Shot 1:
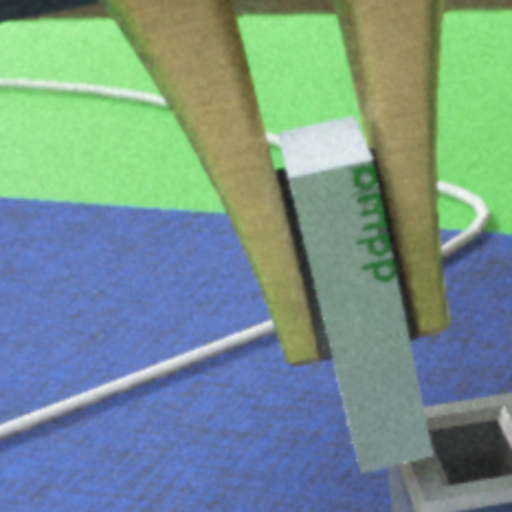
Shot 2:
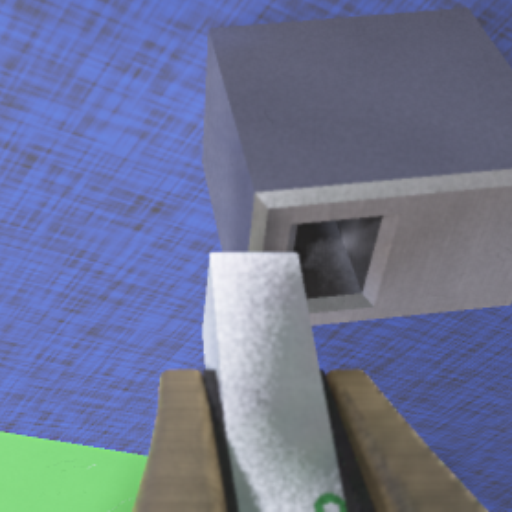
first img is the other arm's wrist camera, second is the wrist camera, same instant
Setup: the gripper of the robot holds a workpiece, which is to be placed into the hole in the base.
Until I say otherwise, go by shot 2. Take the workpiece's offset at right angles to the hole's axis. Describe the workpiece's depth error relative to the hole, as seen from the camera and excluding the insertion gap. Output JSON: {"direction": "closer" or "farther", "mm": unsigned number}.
{"direction": "closer", "mm": 5.2}

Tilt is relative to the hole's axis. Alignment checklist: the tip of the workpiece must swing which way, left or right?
left

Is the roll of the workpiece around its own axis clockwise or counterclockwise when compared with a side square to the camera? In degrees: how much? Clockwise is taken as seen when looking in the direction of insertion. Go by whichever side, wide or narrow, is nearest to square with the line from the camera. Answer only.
9.4° clockwise

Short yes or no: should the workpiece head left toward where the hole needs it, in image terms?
No

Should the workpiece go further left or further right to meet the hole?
right
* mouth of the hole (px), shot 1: (474, 444)
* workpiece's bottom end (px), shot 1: (388, 437)
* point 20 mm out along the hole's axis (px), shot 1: (467, 341)
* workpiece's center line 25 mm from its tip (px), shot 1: (359, 308)
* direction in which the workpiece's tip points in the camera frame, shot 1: [0.15, 0.82, 0.56]
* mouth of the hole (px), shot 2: (335, 268)
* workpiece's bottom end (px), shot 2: (247, 291)
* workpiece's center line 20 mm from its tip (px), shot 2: (263, 421)
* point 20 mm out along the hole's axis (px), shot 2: (377, 388)
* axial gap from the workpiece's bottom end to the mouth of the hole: 3.5 mm
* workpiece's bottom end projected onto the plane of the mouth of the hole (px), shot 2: (242, 272)
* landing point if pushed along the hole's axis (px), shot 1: (390, 454)

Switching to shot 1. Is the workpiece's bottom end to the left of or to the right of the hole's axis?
left
